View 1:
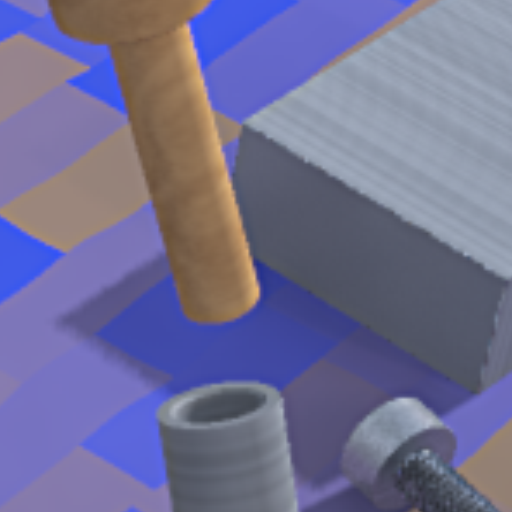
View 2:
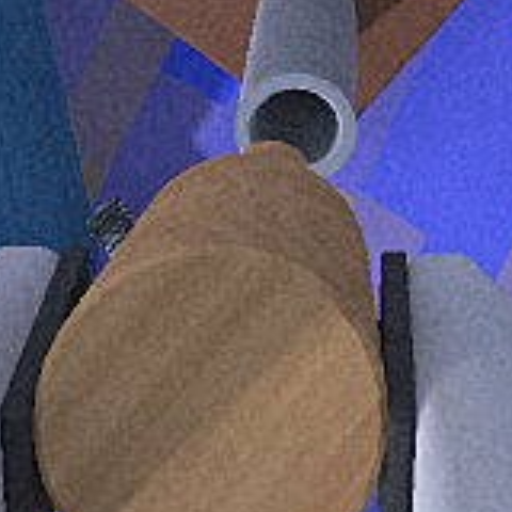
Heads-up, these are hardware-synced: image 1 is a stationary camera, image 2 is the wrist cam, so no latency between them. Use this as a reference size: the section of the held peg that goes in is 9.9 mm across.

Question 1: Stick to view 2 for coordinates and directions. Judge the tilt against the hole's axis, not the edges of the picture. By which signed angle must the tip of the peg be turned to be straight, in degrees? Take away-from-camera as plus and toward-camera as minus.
-18°
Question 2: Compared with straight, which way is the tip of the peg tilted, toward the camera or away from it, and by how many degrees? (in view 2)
Away from the camera, 18°
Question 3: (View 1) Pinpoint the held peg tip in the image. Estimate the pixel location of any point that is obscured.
[220, 299]
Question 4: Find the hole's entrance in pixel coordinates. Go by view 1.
[218, 405]
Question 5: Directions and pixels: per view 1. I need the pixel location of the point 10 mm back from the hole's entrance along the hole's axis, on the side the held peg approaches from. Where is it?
[206, 332]
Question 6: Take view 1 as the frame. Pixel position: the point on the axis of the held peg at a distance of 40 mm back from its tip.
[149, 40]
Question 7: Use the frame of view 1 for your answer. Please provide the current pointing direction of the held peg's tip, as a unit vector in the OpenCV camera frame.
[0.33, 0.74, 0.59]
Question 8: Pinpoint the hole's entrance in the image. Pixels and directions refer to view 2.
[295, 130]
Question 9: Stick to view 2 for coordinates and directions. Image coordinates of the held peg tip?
[271, 181]
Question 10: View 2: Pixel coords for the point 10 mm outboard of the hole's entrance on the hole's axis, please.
[292, 164]
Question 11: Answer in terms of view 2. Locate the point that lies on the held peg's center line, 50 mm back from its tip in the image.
[246, 281]
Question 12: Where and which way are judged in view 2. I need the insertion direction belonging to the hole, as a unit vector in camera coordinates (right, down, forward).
[-0.04, -0.31, 0.95]
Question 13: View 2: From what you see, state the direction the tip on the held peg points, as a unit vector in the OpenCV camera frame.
[-0.07, -0.01, 1.00]
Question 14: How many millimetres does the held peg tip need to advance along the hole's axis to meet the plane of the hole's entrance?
14.2 mm
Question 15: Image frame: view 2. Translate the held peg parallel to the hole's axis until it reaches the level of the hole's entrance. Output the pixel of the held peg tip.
[277, 130]
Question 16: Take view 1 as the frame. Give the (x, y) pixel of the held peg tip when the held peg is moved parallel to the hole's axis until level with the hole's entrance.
[236, 403]
